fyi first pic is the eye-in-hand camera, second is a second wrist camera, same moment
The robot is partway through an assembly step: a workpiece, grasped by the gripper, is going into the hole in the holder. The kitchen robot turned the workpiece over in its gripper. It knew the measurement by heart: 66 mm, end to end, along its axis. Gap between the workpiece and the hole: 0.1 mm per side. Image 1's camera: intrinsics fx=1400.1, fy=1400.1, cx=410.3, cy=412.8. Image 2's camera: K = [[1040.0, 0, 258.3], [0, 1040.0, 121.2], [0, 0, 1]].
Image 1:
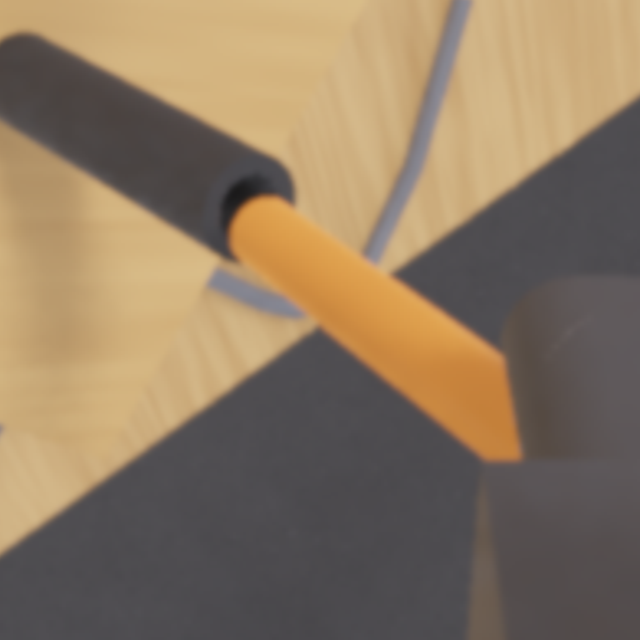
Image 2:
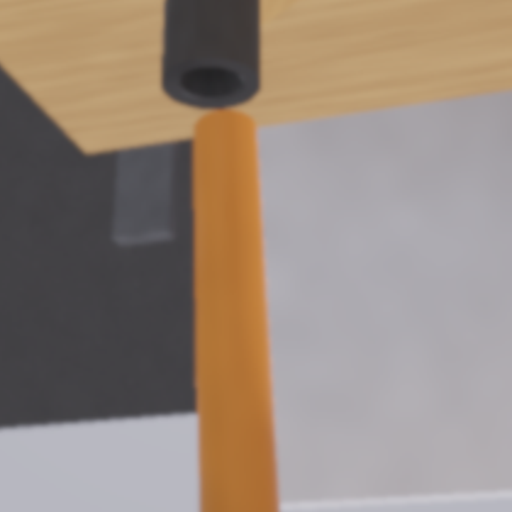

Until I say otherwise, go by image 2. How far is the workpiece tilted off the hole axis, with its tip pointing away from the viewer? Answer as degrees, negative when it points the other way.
9
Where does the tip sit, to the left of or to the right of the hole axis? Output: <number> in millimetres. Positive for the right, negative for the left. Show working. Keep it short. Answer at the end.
Tip at (225, 129), hole at (210, 85)
Gap along the axis ≈ 8.1 mm
Pushed straight in, it lands at (225, 65)
Its miss has a component of 14.7 px to the right
Scale that way ≈ 8.9 px/mm
Offset = 14.7 / 8.9 = 1.7 mm
Final answer: 1.7
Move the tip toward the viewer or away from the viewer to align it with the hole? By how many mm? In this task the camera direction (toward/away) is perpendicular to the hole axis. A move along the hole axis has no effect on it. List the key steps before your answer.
Image 2: tip at (225, 129), hole at (210, 85)
Image 1: tip at (263, 232), hole at (250, 209)
Let g be the gap along the axis, d the offset away from image 2's camera, and s the offset to the right in image 2
s ≈ 1.7 mm
In image 2 it looks 4.7 mm out along the axis: 0.86 g + 0.51 d = 4.7
In image 1 it looks 1.3 mm across the axis (down is positive): -0.6 d - 0.8 s = 1.3
Solving: g = 8.1 mm, d = -4.4 mm
Final answer: 4.4 mm away
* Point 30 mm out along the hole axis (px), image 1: (454, 325)
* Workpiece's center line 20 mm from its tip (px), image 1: (372, 314)
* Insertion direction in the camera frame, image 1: [-0.66, -0.43, 0.62]
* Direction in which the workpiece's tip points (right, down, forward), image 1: [-0.53, -0.44, 0.72]
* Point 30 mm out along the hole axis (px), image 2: (206, 341)
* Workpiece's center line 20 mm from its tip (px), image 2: (231, 295)
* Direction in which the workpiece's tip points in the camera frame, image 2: [-0.05, -0.79, 0.62]
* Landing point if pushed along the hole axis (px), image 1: (214, 203)
